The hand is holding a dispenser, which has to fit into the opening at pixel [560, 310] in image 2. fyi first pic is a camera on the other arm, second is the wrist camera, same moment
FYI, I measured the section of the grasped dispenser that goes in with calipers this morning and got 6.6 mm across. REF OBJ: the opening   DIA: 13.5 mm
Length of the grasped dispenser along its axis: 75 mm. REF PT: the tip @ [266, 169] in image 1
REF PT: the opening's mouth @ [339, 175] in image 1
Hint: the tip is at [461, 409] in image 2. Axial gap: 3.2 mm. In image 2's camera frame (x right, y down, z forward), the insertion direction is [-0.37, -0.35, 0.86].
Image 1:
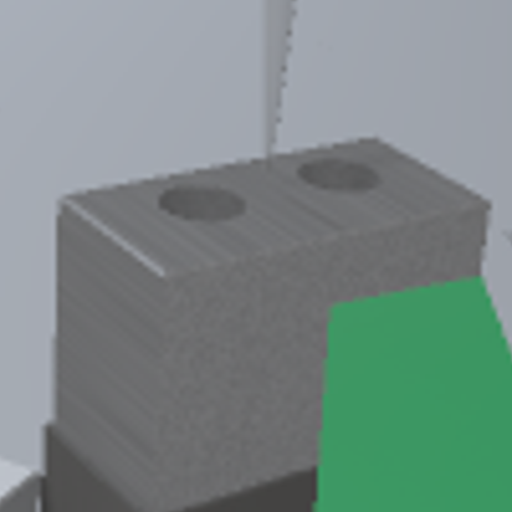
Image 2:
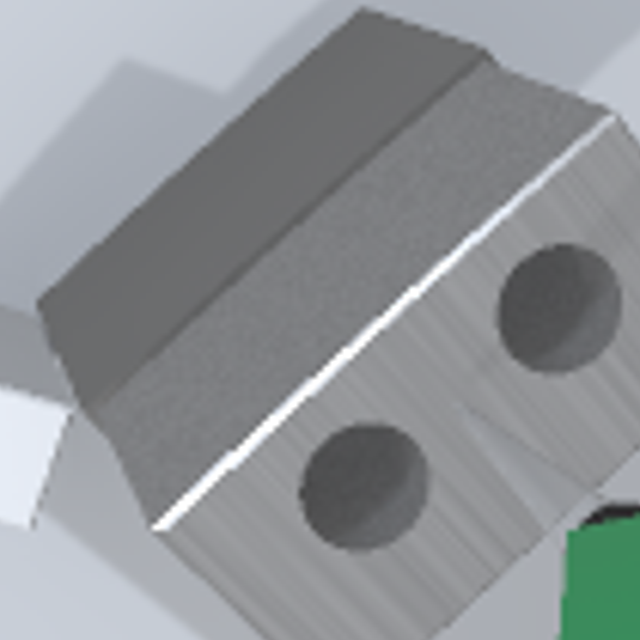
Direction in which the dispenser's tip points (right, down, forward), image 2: [-0.37, -0.35, 0.86]
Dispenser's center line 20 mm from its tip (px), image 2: [529, 472]
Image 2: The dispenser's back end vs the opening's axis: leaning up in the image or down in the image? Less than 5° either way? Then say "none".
none
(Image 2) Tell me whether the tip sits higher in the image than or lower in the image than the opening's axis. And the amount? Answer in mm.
8.1 mm lower
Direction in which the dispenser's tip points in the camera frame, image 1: [-0.09, 0.89, 0.45]
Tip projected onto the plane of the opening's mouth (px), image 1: [265, 188]
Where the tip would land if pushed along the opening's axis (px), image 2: [451, 400]
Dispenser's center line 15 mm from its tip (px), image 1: [273, 78]
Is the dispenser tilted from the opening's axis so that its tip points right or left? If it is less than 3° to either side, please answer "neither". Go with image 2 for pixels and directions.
neither
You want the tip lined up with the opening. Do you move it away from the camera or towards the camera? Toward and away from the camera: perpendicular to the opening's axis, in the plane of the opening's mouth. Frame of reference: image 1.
Away
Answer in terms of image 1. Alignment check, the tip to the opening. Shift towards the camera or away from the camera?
Away
